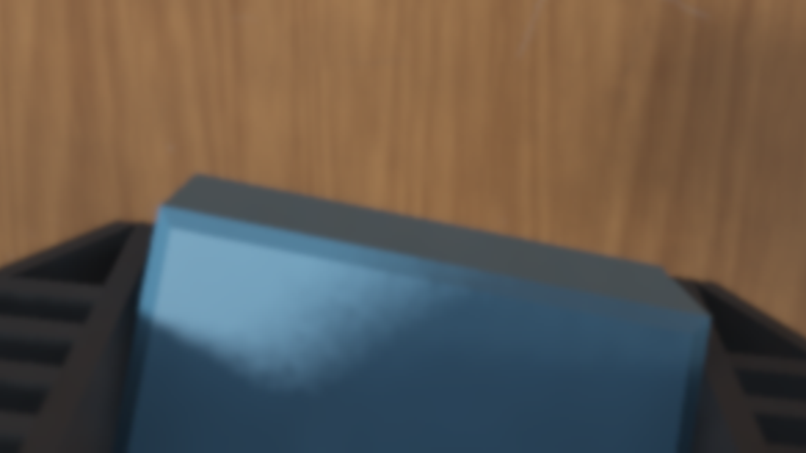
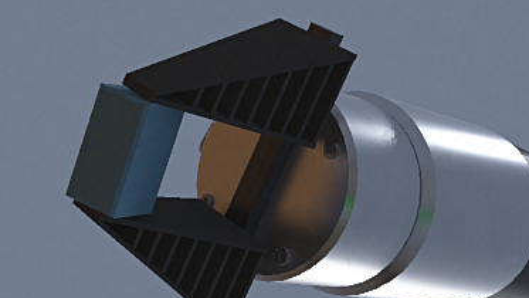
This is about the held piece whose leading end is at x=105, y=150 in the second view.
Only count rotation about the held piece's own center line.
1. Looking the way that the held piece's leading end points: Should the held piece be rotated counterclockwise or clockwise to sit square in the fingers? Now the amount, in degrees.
Counterclockwise, 5 deg

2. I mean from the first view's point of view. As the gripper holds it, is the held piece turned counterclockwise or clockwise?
Clockwise

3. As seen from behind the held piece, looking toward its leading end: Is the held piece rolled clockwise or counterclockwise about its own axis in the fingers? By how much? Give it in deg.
Clockwise, 5 deg

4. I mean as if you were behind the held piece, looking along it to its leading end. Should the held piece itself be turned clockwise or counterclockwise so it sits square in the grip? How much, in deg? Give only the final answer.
Counterclockwise, 5 deg
